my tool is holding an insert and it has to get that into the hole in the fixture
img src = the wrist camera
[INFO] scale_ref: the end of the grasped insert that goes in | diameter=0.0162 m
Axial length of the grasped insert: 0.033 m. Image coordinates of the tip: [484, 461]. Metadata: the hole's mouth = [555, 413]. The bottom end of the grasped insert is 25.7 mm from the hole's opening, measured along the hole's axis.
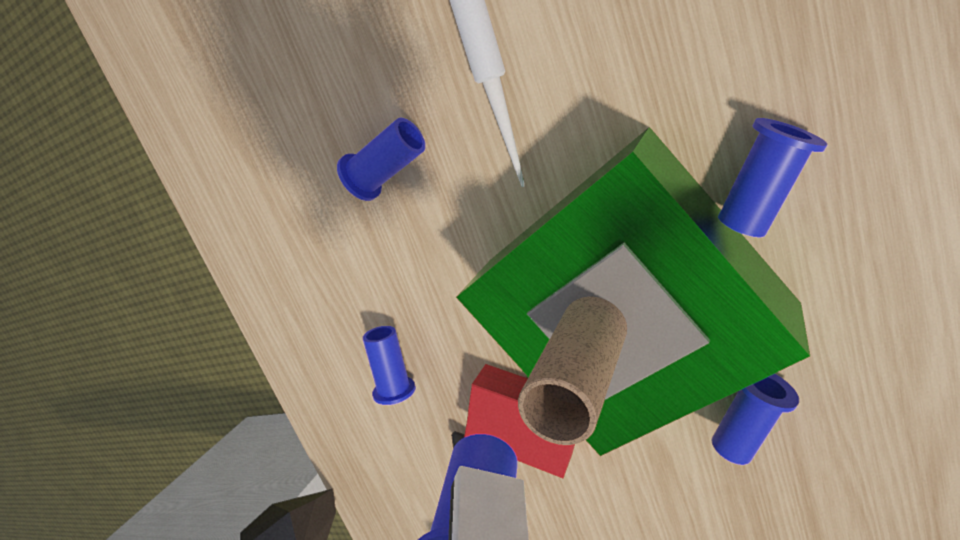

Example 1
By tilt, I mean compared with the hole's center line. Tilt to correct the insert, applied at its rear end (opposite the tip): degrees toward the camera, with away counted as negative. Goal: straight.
-8°

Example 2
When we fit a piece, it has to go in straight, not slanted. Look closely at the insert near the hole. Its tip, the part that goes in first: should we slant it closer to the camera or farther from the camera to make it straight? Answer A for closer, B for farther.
A

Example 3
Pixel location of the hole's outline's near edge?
[568, 389]

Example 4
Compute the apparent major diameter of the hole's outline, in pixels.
70 px

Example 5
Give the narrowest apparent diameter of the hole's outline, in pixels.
52 px

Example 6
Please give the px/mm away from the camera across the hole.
2.8

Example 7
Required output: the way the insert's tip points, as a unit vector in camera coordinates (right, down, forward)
[0.14, -0.38, 0.92]

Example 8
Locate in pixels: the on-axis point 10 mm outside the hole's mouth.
[545, 436]

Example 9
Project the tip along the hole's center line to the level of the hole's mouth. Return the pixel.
[518, 398]
